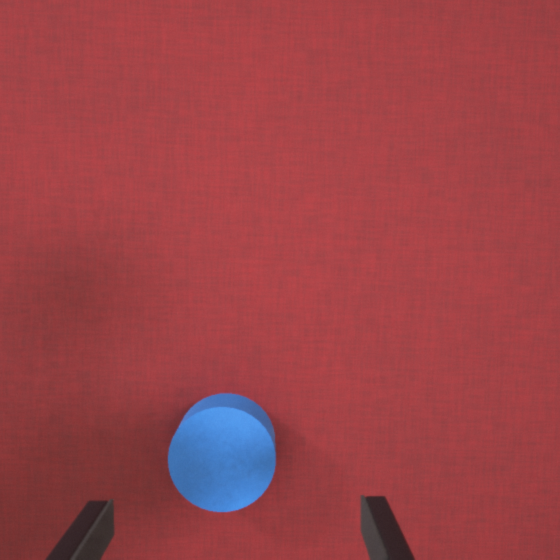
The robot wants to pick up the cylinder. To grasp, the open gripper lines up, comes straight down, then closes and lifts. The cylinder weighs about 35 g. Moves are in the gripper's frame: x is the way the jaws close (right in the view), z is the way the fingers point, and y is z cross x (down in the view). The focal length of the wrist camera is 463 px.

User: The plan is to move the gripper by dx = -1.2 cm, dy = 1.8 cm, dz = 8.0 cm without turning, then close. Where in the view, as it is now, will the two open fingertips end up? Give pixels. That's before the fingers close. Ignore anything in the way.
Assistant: (146, 456) and (300, 454)

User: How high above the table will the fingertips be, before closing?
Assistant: 1.5 cm

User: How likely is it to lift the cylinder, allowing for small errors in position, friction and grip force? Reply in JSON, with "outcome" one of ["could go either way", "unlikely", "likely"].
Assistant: {"outcome": "likely"}

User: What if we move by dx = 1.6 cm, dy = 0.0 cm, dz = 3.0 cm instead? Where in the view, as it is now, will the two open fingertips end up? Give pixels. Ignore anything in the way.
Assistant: (187, 468) and (387, 465)

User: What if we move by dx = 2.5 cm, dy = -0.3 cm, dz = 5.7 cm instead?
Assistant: (221, 430) and (393, 428)

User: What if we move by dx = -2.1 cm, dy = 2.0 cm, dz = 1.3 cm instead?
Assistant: (64, 553) and (287, 548)
